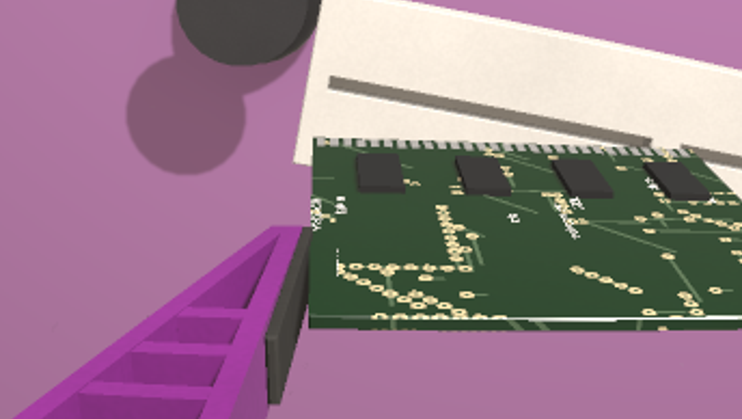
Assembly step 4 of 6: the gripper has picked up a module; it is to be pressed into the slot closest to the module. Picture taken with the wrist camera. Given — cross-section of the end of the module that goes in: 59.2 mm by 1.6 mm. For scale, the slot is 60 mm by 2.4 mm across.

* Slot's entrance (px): (492, 114)
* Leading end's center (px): (507, 147)
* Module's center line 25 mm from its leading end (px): (538, 207)
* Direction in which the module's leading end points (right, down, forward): [-0.10, -0.33, 0.94]

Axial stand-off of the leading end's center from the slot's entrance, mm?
Hard to tell from nearly end-on: probably 16 to 37 mm. A side view would help.
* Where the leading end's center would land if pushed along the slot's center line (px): (491, 116)

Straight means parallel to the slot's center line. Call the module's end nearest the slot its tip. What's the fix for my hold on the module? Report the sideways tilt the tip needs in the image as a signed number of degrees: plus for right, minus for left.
4.1°

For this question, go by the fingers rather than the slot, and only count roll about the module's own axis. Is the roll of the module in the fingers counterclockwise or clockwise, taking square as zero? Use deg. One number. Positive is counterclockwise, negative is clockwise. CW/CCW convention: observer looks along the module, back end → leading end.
-2.7

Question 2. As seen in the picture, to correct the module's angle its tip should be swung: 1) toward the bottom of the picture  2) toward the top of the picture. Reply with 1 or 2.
1

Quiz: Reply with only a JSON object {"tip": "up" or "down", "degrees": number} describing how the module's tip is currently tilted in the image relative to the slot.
{"tip": "up", "degrees": 7.4}

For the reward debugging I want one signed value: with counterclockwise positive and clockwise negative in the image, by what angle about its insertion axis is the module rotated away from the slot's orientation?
8.0°

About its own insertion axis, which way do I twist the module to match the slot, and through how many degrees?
Clockwise, through 8.0 degrees.
